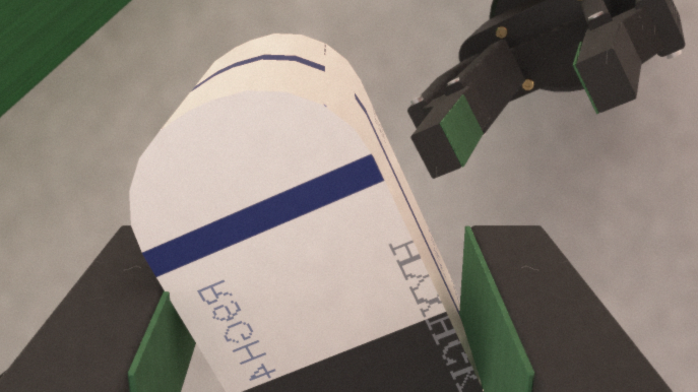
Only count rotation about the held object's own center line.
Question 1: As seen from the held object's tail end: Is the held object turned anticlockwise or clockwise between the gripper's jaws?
anticlockwise
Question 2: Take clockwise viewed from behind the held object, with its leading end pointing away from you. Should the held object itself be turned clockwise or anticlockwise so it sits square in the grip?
clockwise
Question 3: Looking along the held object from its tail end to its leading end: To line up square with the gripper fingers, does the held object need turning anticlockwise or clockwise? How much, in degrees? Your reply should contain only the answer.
24.7 deg clockwise
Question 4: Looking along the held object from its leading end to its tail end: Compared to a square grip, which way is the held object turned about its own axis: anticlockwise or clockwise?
clockwise
